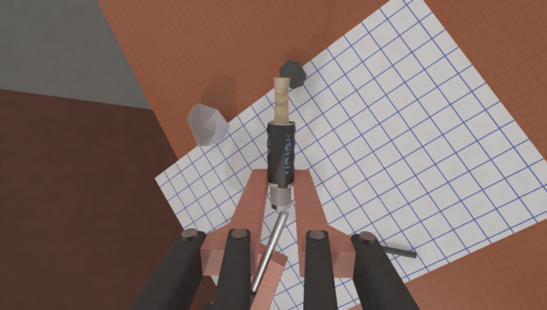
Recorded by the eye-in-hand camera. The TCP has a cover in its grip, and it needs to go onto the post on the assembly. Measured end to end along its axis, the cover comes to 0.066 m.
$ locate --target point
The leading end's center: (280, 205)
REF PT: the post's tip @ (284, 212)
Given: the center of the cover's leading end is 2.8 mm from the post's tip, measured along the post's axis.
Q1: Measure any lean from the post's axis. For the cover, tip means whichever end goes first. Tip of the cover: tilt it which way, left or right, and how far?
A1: 18° to the left
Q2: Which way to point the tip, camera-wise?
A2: Toward the camera.
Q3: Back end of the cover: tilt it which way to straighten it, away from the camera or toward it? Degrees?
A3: Away from the camera, 5°
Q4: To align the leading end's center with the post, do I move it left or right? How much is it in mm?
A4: 3.4 mm right
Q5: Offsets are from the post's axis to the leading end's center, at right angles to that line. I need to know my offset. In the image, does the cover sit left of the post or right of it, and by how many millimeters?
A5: Left of it, 3.4 mm
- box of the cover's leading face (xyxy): [270, 200, 290, 211]
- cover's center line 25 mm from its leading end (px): (281, 161)
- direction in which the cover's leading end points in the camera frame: [-0.01, 0.96, 0.29]
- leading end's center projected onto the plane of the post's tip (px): (278, 210)
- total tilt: 19°
